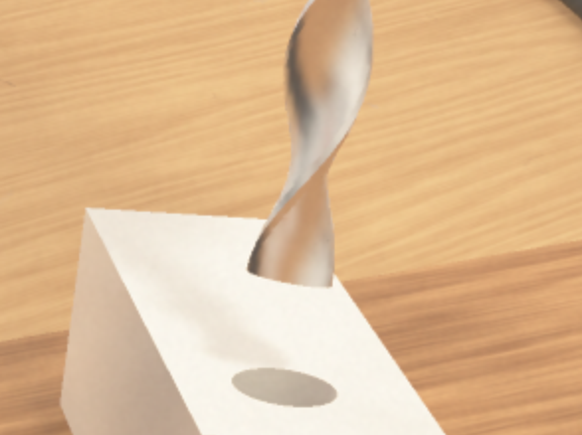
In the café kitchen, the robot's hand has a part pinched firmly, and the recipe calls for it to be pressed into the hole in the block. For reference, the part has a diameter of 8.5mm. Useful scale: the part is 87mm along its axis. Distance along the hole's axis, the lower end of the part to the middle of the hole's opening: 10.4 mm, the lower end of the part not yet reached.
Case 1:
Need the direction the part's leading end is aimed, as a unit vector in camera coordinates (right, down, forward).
[-0.17, 0.97, 0.16]
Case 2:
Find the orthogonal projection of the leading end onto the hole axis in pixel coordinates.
(299, 286)
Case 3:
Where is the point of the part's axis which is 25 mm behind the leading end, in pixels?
(334, 29)
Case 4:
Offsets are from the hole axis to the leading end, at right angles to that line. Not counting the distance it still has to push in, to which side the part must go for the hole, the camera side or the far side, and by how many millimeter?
To the camera side, 2.0 mm.
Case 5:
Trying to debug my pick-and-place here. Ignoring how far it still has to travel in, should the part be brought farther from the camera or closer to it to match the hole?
Closer
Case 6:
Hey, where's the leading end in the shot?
(289, 278)
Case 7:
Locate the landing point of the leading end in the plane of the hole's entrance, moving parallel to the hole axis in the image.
(274, 379)
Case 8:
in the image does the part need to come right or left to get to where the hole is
right
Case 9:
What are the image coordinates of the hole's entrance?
(284, 387)
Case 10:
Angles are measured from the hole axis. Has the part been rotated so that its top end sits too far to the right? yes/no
yes
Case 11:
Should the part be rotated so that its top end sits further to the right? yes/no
no
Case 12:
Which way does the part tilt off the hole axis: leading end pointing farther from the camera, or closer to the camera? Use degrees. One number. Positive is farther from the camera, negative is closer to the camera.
-3
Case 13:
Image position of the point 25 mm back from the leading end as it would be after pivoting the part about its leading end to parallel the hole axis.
(324, 31)
